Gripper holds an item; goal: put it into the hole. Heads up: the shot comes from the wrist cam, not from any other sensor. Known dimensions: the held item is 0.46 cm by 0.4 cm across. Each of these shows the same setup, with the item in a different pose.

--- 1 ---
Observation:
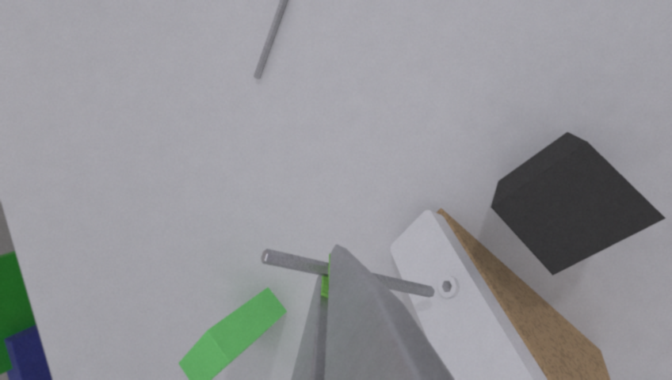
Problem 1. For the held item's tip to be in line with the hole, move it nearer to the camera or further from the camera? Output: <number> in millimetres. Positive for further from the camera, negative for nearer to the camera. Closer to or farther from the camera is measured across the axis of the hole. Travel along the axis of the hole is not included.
0

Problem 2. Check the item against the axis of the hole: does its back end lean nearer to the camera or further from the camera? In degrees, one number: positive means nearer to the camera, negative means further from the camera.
0

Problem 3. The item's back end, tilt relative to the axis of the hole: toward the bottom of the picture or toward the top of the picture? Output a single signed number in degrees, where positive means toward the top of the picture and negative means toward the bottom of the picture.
0

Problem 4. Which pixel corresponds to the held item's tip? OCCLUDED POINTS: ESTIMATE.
(430, 291)

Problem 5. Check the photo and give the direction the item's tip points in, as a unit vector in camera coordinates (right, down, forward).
[0.82, 0.31, 0.48]

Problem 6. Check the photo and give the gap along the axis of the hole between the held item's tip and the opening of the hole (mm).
10

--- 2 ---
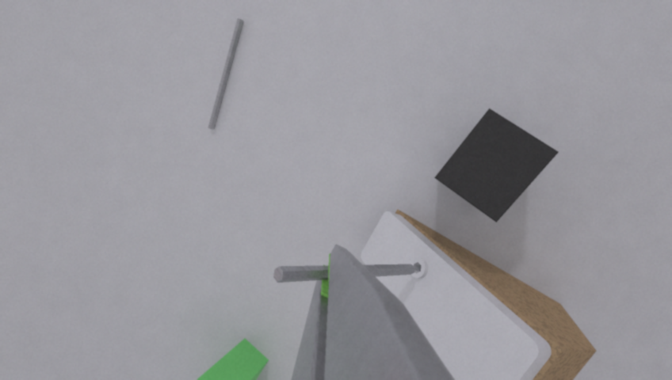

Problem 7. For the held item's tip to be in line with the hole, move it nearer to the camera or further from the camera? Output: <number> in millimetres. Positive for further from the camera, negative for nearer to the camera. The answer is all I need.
3

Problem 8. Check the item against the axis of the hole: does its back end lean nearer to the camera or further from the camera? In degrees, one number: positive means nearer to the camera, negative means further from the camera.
12

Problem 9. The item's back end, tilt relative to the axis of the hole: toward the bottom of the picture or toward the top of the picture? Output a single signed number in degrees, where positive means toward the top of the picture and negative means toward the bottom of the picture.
-7

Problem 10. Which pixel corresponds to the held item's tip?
(411, 269)

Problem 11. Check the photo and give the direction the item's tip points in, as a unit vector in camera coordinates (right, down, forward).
[0.69, 0.17, 0.71]

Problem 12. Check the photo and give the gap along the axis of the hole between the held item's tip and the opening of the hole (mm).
7

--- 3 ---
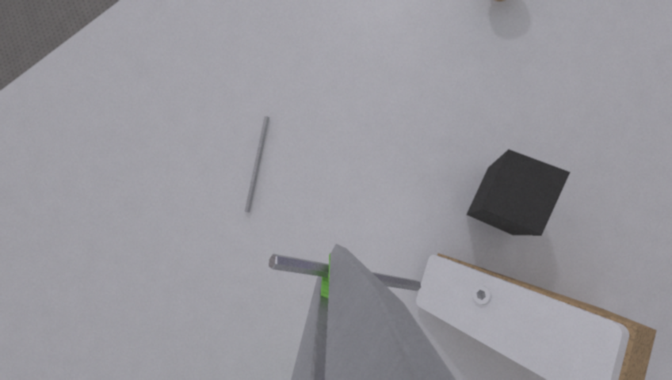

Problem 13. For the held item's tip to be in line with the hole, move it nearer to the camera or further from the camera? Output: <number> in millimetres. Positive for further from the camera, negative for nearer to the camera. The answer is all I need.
1

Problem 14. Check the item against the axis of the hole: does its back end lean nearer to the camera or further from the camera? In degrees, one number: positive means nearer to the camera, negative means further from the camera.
6

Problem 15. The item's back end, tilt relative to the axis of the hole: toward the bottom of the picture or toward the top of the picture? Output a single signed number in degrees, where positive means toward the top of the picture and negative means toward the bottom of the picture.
-1

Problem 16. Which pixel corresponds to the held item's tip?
(417, 285)

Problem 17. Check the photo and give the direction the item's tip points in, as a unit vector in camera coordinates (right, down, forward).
[0.73, 0.29, 0.62]

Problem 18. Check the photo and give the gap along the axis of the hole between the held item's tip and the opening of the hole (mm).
51
